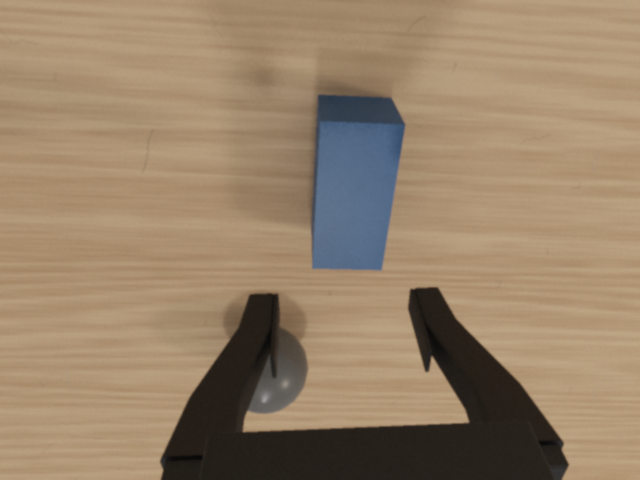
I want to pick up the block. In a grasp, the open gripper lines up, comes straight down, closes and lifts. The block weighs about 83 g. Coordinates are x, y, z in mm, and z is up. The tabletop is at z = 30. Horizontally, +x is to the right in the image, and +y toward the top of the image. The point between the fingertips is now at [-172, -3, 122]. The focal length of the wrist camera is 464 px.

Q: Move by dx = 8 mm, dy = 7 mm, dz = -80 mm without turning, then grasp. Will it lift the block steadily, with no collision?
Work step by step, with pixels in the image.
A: Open fingertips: [302, 182] and [396, 178]
Their height above the table: 13 mm
Way in: clear.
The fingers overlap it by 23 mm from their tips.
Width at the pads: 34 mm
Once gripped, the pads press on it head-on.
Weight: about 83 g
Center of mass: [350, 185], 1 mm horizontally from the middle of where it's gripped
The pads can hold that.
Answer: Yes.

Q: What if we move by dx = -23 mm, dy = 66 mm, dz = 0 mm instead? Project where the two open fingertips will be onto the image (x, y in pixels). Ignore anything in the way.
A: [181, 125] and [349, 119]

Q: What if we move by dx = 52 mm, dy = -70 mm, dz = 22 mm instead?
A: [414, 467] and [527, 462]

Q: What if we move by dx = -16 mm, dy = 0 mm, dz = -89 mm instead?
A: [254, 186] and [344, 182]

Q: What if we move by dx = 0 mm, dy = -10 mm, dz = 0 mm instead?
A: [280, 324] and [405, 319]

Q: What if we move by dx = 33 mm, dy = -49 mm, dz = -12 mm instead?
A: [361, 366] and [466, 362]

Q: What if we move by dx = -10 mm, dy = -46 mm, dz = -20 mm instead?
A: [263, 352] and [366, 348]

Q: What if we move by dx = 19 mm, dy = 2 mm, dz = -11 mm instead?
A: [331, 278] and [454, 273]

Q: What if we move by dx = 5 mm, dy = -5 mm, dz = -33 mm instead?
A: [295, 258] and [405, 254]
